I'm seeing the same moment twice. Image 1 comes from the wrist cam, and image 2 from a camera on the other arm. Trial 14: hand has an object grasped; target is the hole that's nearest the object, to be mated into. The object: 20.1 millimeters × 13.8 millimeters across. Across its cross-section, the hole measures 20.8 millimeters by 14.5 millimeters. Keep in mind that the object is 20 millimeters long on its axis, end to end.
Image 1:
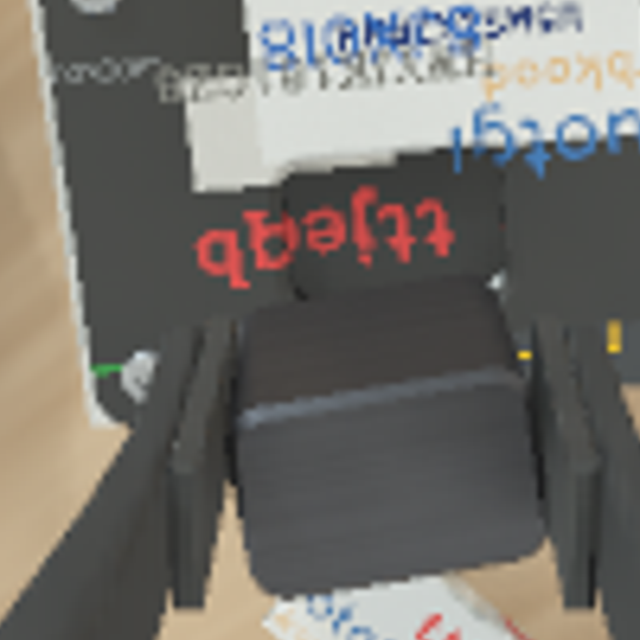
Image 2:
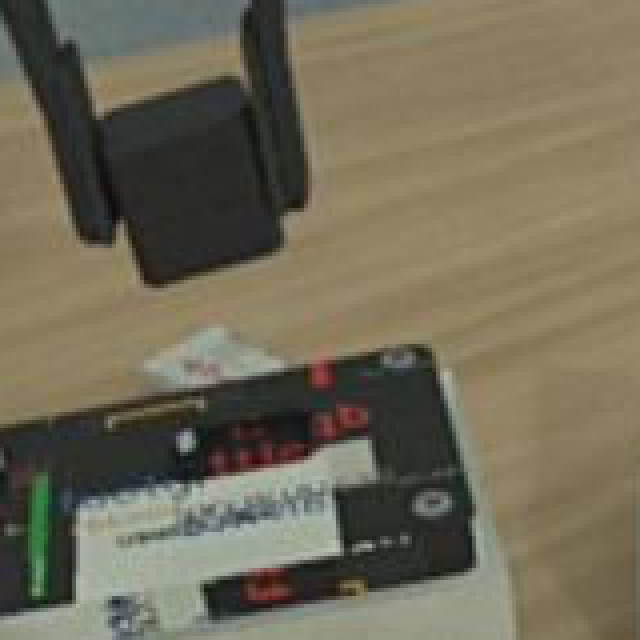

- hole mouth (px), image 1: (394, 233)
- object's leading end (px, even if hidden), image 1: (376, 371)
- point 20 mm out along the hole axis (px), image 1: (396, 308)
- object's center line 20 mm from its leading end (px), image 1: (390, 489)
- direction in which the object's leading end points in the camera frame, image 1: [-0.05, -0.24, 0.97]
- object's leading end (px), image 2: (211, 250)
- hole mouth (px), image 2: (242, 440)
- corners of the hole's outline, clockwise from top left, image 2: (171, 427), (308, 400), (316, 454), (173, 482)
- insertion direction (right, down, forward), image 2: [0.20, 0.74, 0.65]
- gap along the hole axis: 30 mm
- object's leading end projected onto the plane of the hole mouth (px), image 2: (253, 433)
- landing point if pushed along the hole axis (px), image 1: (377, 248)

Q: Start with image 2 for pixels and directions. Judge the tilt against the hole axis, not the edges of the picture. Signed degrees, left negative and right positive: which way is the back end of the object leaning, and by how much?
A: -3.0°

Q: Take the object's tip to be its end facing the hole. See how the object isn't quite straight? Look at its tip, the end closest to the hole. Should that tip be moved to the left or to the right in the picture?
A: Left

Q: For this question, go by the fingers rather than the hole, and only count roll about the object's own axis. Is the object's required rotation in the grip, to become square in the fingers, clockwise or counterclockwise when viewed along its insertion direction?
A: Clockwise

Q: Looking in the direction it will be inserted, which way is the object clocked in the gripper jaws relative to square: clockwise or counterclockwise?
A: Counterclockwise

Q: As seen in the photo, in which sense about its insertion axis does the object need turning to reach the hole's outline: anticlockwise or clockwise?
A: clockwise

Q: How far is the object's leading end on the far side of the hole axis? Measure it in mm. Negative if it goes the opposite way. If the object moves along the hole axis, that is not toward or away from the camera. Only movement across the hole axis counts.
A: +1

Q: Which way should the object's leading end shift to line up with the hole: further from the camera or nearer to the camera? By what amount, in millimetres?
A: nearer, 1 mm

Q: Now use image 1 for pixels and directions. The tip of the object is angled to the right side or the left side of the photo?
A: It is angled to the left side.

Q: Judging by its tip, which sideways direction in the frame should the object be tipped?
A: Right

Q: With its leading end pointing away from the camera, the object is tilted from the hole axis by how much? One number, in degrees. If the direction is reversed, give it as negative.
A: +0.4
